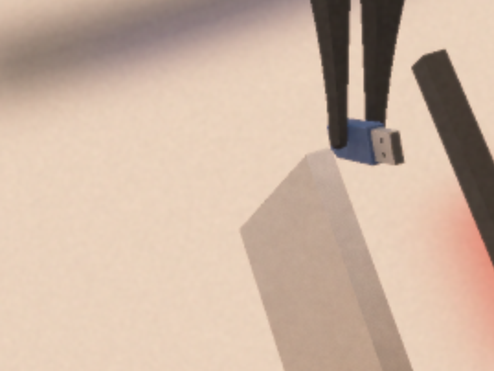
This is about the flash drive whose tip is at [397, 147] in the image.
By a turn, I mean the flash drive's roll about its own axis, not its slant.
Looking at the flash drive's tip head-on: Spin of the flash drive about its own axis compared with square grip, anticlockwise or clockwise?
anticlockwise
